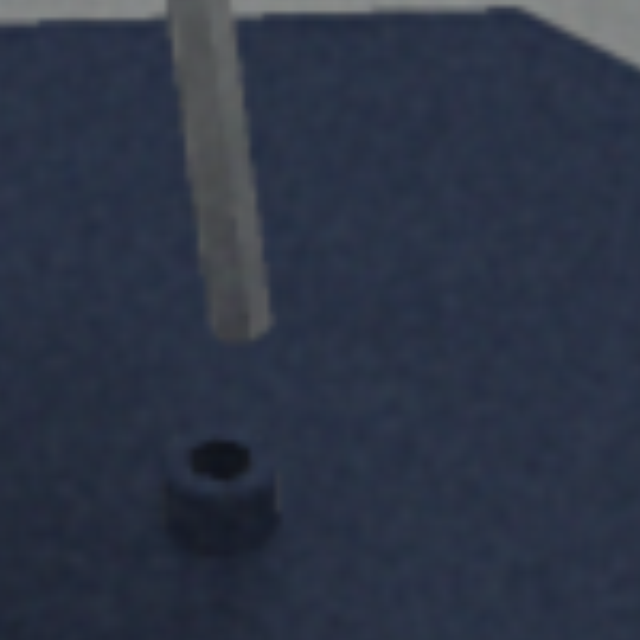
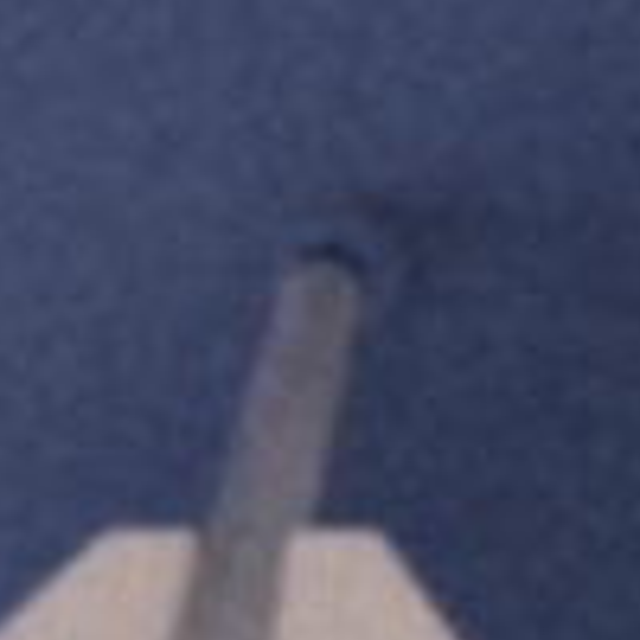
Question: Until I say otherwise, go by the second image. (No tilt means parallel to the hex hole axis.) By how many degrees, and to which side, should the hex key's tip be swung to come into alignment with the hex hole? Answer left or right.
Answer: 2 degrees, left
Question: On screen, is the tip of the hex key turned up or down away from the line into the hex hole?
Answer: up
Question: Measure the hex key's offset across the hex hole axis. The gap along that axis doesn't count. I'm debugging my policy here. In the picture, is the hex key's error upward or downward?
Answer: Upward
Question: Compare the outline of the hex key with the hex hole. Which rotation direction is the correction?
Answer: Clockwise
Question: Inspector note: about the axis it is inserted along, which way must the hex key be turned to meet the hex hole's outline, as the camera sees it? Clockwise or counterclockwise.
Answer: clockwise
